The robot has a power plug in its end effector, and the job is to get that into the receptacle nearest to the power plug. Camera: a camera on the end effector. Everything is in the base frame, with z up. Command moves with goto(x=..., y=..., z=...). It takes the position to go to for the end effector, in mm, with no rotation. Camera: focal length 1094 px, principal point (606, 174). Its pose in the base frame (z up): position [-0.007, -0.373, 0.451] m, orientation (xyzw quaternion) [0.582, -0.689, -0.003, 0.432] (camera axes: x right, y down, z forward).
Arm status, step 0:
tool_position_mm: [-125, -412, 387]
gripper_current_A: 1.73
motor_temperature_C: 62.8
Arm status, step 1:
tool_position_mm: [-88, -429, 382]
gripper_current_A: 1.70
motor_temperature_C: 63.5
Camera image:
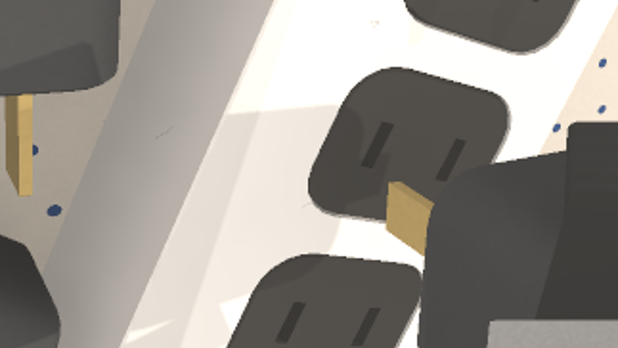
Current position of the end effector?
[-88, -429, 382]
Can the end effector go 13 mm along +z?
goto(x=-88, y=-429, z=395)
